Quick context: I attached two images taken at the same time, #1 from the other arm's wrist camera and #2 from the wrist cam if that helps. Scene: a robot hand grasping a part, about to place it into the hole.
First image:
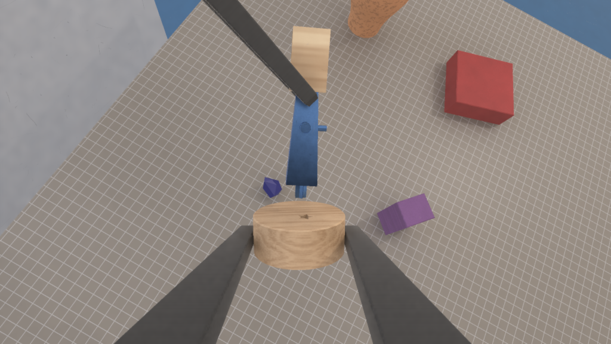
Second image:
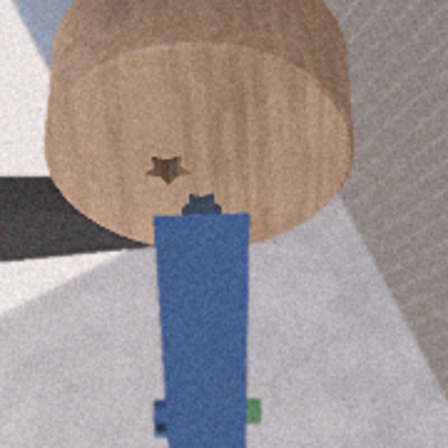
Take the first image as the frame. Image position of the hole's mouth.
(305, 216)
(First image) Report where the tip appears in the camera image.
(299, 197)
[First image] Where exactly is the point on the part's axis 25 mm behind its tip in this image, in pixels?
(303, 138)
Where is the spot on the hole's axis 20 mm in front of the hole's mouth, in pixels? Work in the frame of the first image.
(305, 169)
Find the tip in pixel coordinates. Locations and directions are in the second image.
(201, 202)
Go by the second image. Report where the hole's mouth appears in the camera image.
(167, 169)
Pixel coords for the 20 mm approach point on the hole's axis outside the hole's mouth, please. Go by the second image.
(164, 295)
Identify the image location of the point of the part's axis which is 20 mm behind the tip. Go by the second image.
(204, 341)
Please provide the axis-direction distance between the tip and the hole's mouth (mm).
7.2
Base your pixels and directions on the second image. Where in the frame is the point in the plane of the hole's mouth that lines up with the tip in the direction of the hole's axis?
(201, 159)
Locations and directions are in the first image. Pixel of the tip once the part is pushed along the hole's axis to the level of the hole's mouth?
(299, 213)
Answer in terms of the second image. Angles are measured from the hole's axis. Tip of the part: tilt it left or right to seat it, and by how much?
Right by 2°
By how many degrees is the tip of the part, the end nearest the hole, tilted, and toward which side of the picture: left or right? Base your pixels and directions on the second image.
2° to the left
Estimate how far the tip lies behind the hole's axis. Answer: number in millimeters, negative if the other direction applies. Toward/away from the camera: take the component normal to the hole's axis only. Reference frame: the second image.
-2.1
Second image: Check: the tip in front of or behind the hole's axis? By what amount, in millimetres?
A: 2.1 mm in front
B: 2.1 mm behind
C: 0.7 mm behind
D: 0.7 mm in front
A
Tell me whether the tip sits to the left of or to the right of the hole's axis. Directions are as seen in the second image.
Right
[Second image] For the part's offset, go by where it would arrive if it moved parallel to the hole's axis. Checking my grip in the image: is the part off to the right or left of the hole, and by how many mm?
Right, 4.3 mm
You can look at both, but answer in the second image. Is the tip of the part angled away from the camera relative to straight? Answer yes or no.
no
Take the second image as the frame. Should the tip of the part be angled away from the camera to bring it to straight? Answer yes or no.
yes
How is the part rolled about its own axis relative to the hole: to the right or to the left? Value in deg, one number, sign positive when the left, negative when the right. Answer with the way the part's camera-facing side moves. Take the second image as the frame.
-1
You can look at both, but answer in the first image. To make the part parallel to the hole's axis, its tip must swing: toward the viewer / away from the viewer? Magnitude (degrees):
2° away
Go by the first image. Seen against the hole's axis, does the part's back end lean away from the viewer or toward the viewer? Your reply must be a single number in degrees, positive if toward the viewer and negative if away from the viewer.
-2
